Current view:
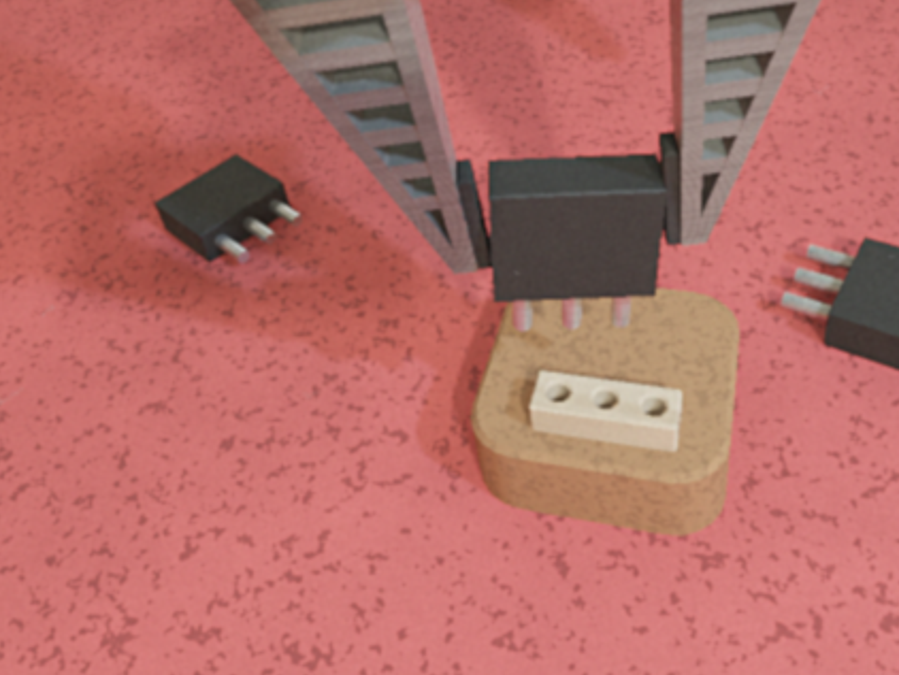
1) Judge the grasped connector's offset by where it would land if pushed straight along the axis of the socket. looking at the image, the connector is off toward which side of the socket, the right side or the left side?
the left side

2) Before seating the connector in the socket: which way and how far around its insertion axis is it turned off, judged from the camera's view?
counterclockwise 15.8°

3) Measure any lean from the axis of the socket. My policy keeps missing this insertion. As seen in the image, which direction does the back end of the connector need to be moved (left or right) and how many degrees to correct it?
Left, 3.8 degrees

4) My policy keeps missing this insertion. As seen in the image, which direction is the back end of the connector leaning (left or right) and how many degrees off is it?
Right, 3.8 degrees

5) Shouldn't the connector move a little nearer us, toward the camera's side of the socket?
Yes
